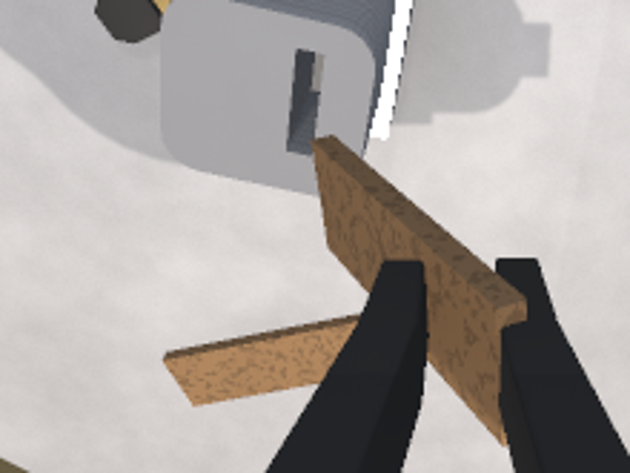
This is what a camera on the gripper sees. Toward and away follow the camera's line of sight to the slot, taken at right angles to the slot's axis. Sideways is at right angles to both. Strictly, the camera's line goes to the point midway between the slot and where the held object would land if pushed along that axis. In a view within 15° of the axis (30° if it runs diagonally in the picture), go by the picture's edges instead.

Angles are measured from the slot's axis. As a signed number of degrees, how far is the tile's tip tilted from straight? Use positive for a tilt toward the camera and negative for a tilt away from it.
-22°
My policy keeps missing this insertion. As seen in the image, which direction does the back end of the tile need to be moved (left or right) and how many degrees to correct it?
Left, 24 degrees
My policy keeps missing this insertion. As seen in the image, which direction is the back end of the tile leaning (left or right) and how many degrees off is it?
Right, 24 degrees
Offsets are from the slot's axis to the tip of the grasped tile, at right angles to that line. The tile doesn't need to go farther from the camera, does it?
No, it doesn't.
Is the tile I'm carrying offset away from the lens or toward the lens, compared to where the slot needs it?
It's offset away from the lens.
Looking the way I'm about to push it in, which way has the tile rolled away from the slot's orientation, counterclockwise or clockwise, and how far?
Counterclockwise, 14°.
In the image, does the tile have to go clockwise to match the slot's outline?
Yes.
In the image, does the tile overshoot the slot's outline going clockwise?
No.
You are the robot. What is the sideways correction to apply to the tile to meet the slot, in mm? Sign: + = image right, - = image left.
-13.7 mm
